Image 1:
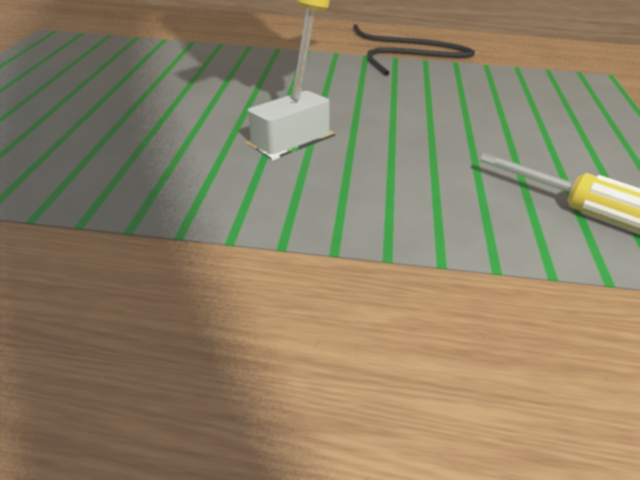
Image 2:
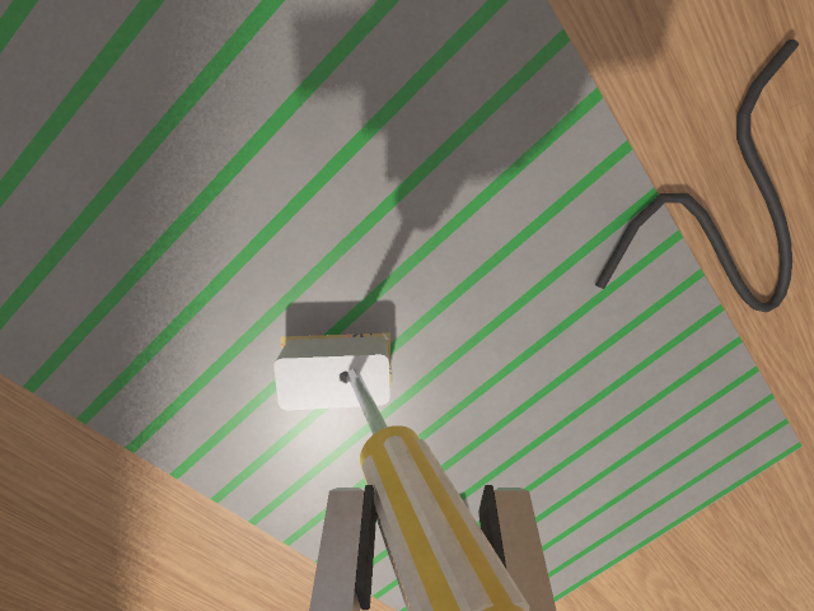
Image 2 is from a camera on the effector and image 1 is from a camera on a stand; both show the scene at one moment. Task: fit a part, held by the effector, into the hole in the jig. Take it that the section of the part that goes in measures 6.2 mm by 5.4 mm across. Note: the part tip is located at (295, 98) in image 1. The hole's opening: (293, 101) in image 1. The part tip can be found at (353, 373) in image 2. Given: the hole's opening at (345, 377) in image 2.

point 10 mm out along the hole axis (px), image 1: (293, 87)
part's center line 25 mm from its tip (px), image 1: (301, 62)
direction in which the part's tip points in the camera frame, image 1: [-0.18, 0.87, 0.45]
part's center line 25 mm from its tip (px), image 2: (365, 399)
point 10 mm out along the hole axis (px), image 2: (344, 386)
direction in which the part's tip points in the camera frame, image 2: [-0.35, -0.31, 0.89]
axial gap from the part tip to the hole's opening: 0.7 mm
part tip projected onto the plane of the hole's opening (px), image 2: (353, 373)
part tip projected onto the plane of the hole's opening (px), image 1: (295, 99)
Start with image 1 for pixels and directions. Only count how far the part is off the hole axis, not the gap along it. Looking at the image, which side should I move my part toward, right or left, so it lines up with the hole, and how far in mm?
Left, 1.8 mm
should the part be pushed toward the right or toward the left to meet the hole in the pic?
toward the left
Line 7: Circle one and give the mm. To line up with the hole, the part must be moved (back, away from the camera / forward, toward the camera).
Forward, toward the camera, 3.9 mm
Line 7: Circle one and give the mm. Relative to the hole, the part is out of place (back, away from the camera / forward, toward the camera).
Back, away from the camera, 3.9 mm
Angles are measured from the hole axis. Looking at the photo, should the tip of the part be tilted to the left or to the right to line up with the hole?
To the right.
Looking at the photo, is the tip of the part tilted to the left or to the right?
To the left.
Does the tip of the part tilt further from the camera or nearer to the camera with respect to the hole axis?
nearer
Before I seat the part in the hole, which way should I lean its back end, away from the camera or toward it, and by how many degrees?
Toward the camera, by 8 degrees.
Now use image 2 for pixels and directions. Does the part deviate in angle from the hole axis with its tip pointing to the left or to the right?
left
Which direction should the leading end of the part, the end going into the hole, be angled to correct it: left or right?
right
